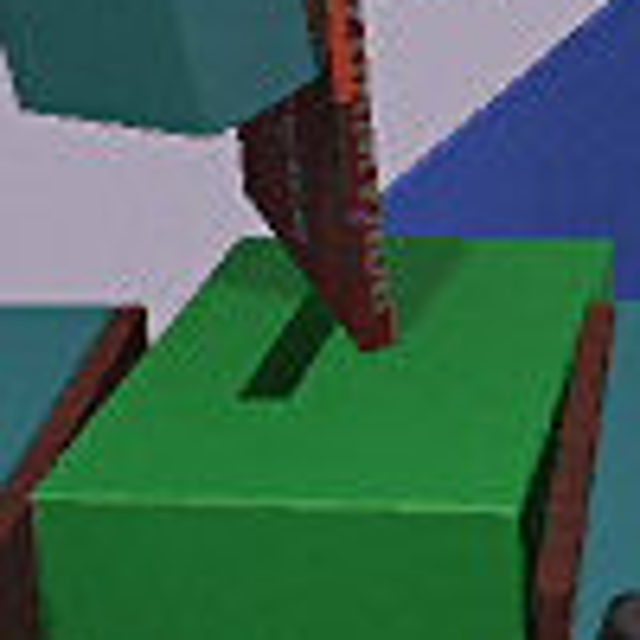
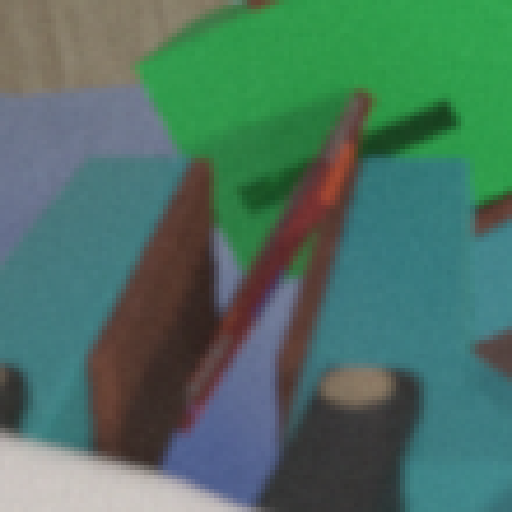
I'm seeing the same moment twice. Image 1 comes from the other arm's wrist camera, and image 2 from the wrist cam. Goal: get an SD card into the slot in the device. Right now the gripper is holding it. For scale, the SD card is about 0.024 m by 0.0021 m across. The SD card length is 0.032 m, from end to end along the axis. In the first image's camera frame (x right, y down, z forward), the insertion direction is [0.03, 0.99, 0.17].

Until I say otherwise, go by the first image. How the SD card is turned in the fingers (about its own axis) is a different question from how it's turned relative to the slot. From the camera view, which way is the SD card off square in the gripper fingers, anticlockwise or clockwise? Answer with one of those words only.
clockwise
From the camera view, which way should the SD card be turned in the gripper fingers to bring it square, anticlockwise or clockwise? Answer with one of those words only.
anticlockwise
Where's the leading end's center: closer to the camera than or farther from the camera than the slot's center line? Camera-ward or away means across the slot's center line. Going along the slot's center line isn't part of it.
farther
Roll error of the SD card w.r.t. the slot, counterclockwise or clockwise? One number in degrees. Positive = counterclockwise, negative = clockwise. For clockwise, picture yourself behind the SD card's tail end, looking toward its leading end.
32
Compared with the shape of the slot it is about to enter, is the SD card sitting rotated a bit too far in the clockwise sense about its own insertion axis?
No
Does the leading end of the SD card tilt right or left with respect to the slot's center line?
right
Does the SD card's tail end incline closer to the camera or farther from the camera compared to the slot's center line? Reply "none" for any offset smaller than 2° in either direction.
closer
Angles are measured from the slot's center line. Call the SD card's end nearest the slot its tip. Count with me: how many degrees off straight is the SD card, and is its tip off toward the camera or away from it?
10 degrees, away from the camera.
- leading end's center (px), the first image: [314, 267]
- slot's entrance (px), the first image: [313, 321]
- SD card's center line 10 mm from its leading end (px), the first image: [300, 131]
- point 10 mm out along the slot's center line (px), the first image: [306, 172]
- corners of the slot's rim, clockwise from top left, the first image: [333, 254], [379, 255], [289, 399], [236, 398]
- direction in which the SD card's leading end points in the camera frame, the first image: [0.05, 0.94, 0.34]
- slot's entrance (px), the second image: [346, 157]
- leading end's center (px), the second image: [307, 190]
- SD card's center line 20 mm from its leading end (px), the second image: [272, 261]
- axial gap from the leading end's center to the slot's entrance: 2.0 mm
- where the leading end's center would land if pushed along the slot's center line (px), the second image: [313, 182]
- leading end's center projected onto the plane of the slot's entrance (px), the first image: [315, 295]
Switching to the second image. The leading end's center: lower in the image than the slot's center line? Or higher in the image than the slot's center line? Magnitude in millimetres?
3.0 mm lower
